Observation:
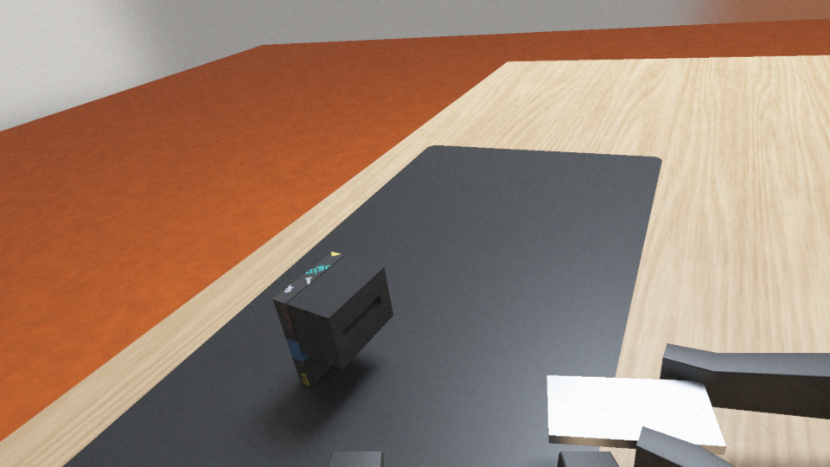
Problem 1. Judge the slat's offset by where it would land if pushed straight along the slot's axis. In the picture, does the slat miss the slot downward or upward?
It misses downward in the picture.
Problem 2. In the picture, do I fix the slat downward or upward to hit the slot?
Fix it upward in the picture.
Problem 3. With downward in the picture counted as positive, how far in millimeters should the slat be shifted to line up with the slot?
-11 mm
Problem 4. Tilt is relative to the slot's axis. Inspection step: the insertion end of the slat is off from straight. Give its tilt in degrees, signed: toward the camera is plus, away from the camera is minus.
13°
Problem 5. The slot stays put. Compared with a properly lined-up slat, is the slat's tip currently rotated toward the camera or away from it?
The tip is rotated 13° toward the camera.
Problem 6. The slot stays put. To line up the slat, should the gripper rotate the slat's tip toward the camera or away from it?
Rotate the tip 13° away from the camera.
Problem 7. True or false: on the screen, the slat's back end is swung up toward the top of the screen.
True
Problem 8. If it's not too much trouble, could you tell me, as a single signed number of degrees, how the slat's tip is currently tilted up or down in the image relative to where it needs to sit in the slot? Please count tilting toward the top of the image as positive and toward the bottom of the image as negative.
-17°
